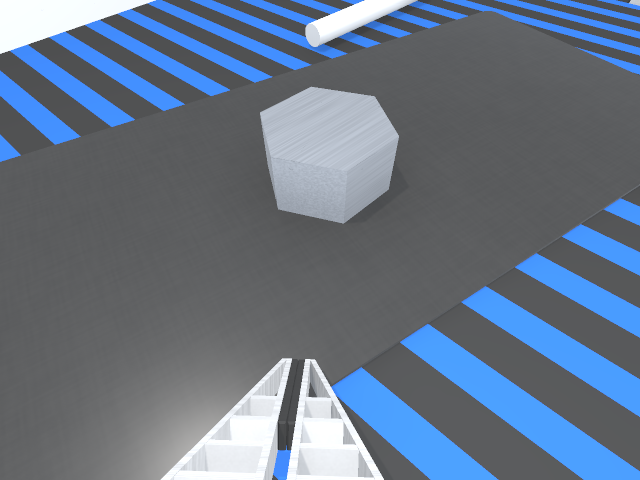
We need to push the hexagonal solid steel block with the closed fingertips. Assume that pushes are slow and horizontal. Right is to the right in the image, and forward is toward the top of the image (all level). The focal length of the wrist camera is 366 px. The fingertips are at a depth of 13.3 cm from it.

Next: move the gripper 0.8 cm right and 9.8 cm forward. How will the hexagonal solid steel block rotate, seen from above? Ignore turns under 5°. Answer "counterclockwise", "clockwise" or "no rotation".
no rotation
